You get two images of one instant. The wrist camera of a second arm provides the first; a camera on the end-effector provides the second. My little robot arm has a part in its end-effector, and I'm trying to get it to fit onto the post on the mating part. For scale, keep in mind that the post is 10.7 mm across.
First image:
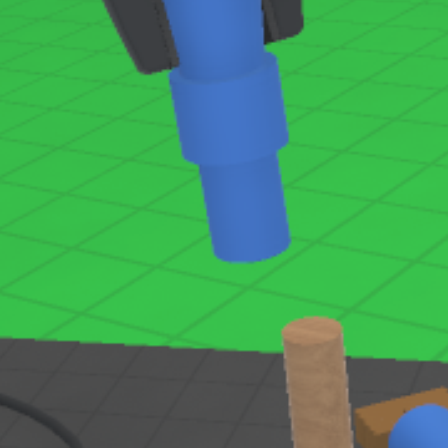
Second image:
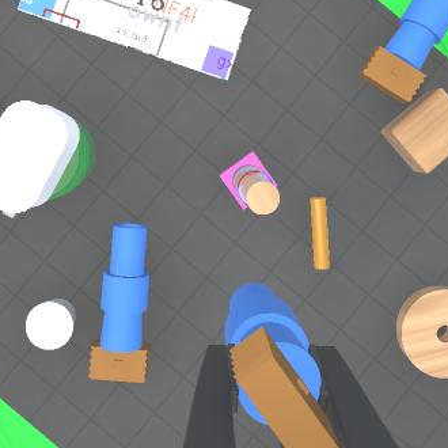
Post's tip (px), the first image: (311, 330)
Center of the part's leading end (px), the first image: (252, 247)
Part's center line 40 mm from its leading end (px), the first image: (220, 52)
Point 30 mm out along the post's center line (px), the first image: (296, 172)
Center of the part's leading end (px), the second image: (253, 306)
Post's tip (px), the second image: (263, 198)
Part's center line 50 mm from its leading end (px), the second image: (276, 376)
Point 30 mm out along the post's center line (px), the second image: (272, 209)
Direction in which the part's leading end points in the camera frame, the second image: [-0.04, -0.01, 1.00]
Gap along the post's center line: 2.7 mm
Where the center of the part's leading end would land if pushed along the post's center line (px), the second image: (252, 304)
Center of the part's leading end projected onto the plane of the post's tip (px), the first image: (253, 260)
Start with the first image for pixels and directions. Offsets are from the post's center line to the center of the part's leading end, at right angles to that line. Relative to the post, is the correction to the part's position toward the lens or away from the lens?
Toward the lens
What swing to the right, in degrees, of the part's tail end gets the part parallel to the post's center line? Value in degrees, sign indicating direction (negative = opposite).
3
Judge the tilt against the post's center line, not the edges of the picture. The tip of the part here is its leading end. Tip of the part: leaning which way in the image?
Right
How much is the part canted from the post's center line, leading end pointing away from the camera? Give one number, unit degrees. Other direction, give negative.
-1
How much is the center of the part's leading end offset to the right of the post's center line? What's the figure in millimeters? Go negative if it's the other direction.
-9.4
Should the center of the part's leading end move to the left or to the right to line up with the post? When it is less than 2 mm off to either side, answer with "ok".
Right
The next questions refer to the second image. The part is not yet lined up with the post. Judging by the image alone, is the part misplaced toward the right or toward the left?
Toward the left
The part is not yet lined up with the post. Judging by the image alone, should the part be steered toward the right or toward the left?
Toward the right
